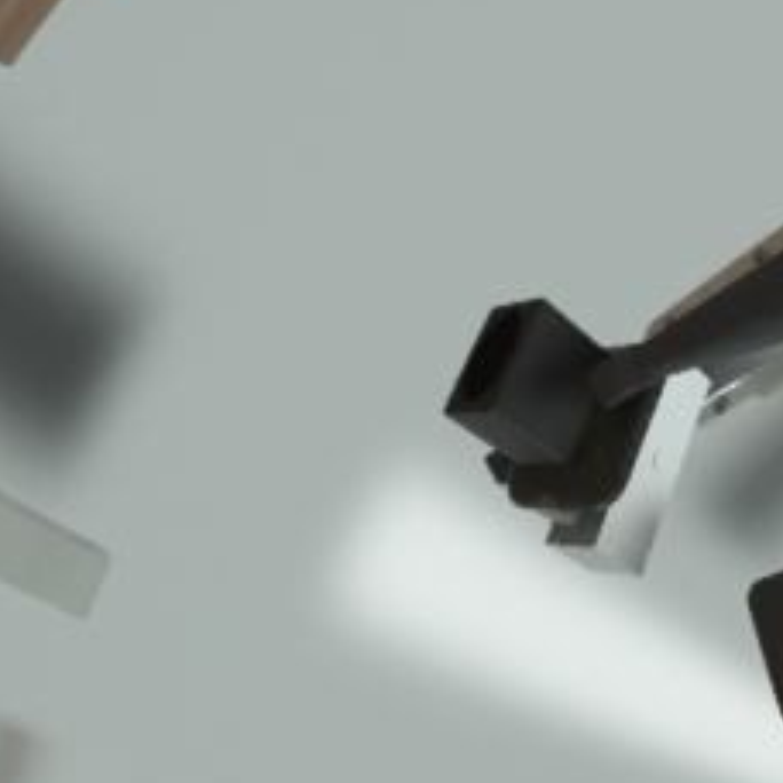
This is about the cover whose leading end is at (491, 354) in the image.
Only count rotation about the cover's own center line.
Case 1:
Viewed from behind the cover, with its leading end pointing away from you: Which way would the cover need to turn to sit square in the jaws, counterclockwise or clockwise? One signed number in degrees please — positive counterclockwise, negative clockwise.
-15
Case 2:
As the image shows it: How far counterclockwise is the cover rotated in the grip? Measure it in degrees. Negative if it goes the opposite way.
-15
